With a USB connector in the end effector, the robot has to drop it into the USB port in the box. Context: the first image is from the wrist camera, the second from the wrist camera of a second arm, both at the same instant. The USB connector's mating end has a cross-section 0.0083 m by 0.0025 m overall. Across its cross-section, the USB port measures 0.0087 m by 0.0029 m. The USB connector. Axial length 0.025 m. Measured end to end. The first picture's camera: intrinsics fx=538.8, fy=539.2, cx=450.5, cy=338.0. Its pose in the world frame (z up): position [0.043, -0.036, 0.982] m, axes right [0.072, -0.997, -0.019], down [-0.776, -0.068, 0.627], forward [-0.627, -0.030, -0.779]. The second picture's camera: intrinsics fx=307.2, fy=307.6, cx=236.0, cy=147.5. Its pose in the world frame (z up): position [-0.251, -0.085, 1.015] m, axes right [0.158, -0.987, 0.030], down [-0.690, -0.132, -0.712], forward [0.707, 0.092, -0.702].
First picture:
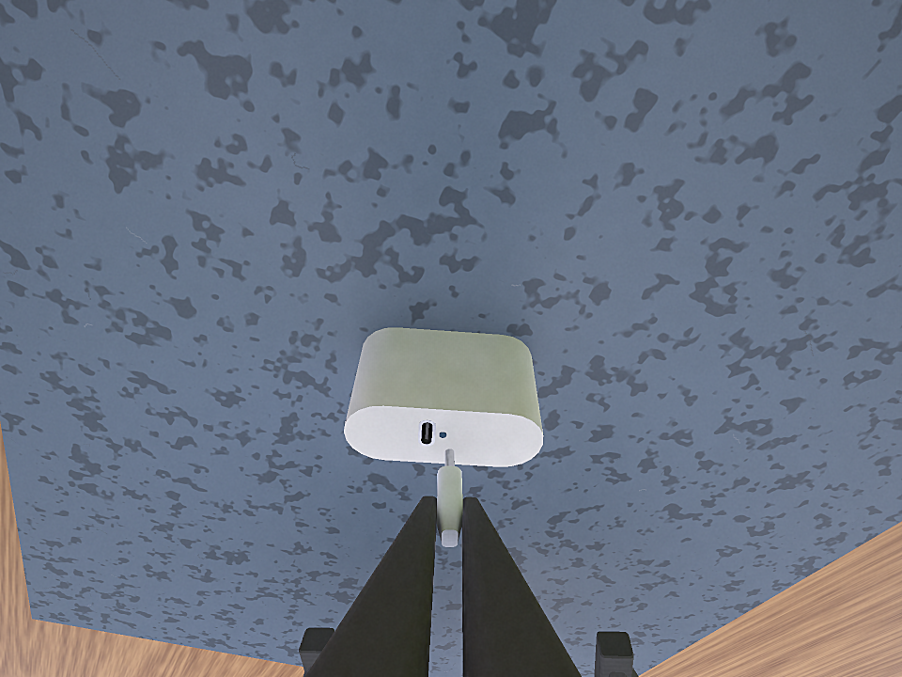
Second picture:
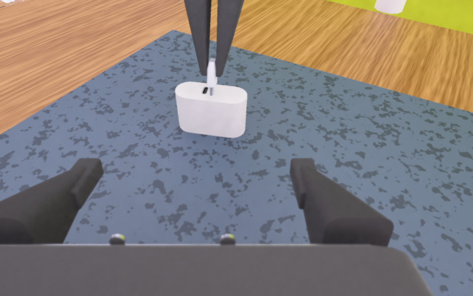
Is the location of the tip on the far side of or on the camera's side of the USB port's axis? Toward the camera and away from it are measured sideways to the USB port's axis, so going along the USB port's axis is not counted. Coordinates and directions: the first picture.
Far side

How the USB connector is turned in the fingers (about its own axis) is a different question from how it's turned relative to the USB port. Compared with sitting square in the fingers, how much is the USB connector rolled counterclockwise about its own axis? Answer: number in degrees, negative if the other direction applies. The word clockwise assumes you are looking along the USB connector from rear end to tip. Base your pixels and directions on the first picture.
0

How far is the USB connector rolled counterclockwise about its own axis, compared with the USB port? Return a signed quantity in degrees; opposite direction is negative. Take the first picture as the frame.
3

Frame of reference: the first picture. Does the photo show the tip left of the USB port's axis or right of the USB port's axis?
Right

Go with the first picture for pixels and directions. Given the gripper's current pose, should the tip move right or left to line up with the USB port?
Left

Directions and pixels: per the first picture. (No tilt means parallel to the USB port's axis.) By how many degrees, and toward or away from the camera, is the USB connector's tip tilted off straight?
5 degrees, away from the camera.

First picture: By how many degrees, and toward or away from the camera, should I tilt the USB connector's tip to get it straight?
5 degrees, toward the camera.

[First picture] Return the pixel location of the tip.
(449, 459)

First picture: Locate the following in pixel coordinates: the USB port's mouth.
(426, 433)

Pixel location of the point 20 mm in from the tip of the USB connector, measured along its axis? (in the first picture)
(449, 521)

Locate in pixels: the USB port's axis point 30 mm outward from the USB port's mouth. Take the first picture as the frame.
(419, 537)

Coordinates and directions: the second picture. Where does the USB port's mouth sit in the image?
(205, 90)

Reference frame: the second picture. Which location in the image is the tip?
(212, 93)

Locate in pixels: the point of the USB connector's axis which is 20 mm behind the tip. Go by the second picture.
(212, 66)

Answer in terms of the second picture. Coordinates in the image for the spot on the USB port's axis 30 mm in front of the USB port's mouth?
(203, 52)

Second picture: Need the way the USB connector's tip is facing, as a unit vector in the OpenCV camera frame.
[-0.06, 0.77, 0.64]

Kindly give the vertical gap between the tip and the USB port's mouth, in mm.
2.9 mm

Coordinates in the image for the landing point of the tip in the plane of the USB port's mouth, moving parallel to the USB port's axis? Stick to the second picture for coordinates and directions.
(212, 96)

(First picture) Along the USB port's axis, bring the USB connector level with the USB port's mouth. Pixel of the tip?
(449, 450)
